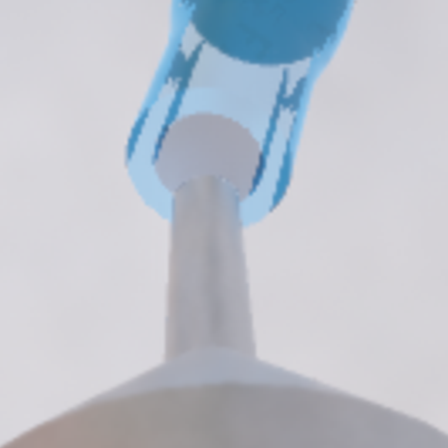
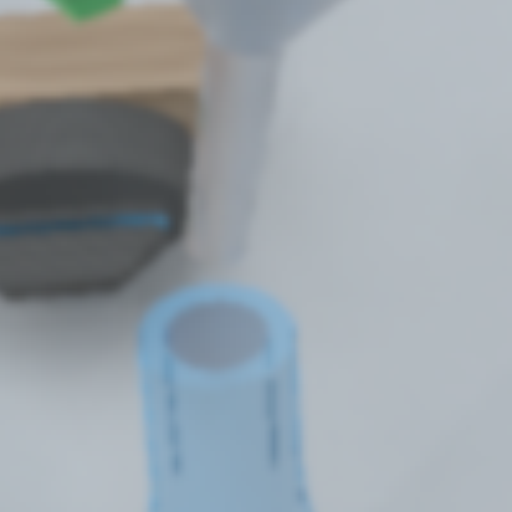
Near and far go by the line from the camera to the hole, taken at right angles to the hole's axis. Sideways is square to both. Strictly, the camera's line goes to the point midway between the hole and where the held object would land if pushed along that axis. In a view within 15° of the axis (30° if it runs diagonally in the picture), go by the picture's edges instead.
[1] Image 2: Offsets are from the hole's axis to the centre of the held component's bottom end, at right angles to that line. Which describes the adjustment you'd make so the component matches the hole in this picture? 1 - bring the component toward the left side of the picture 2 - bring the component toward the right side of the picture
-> 1

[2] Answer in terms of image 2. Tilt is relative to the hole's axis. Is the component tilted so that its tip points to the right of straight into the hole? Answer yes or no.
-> no

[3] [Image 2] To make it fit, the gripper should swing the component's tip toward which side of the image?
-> Right

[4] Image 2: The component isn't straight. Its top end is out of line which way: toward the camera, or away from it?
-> away

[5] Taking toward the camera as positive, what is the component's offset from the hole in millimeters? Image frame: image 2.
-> -2.3 mm
